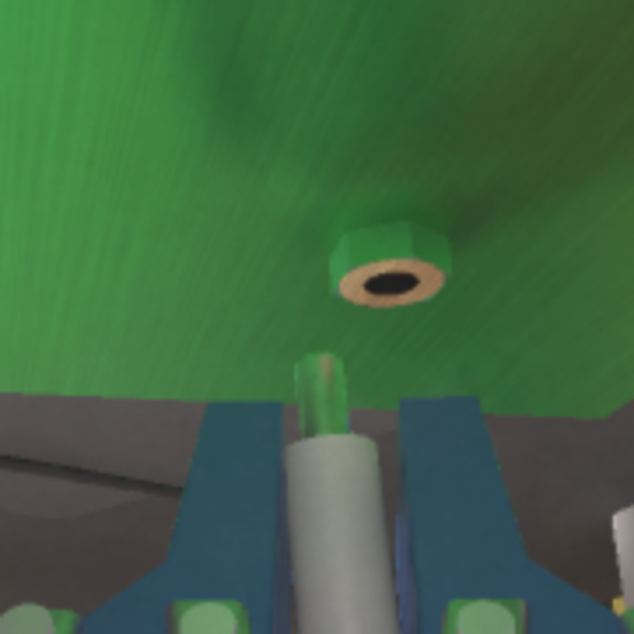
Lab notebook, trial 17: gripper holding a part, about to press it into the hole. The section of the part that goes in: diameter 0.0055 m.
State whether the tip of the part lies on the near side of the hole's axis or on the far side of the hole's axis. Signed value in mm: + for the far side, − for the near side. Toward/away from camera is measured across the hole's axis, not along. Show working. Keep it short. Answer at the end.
Tip at (317, 359), hole at (391, 283)
Gap along the axis ≈ 3.9 mm
Pushed straight in, it lands at (315, 327)
Its miss has a component of 37.3 px to the far side
Scale that way ≈ 3.83 px/mm
Offset = 37.3 / 3.83 = 9.7 mm
Answer: +9.7
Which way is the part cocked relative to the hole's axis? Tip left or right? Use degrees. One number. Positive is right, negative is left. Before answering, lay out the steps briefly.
Tip at (317, 359)
30 mm back along its center line: (347, 622)
If it were straight, that would be at (333, 624)
The difference has a component of 14.5 px right
At about 9.6 px/mm, that's 14.5 / 9.6 = 1.5 mm
Its rear end leans asin(1.5 / 30) = 3° that way, so its tip points left
Answer: -3
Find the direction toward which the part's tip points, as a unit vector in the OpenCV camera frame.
[-0.08, -0.94, 0.34]
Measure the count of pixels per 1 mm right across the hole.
9.6
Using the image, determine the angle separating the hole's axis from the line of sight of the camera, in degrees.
64°
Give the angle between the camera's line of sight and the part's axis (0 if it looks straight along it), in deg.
67°
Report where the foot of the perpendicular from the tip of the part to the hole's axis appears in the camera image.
(394, 317)
